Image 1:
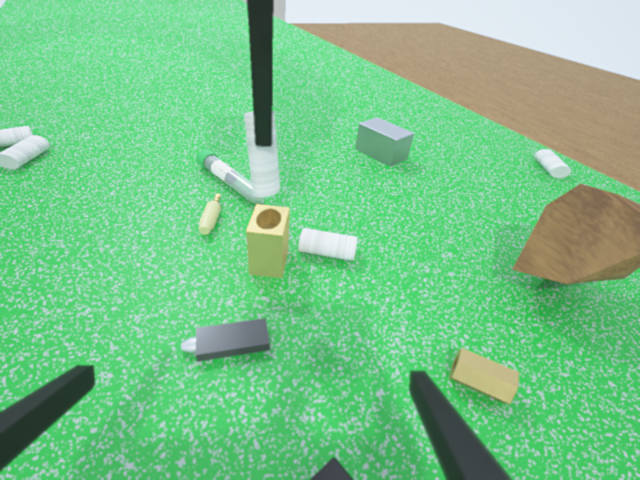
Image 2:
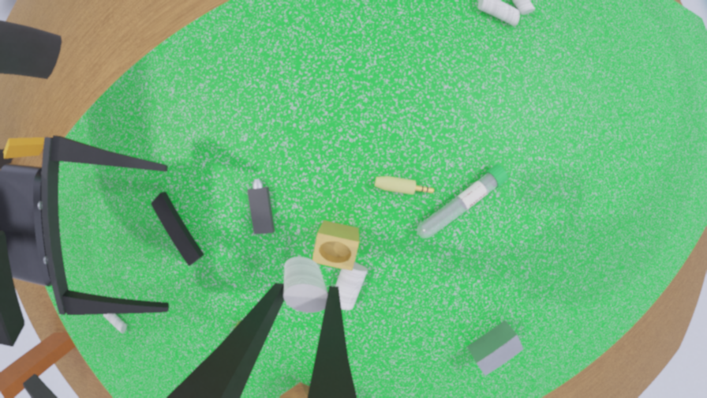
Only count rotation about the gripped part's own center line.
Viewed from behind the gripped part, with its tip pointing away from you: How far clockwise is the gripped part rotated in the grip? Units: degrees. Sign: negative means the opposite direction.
+15
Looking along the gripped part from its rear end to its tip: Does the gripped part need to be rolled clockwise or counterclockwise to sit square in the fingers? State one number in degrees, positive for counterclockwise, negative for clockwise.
+15
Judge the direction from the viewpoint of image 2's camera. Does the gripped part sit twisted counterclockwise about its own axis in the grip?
no
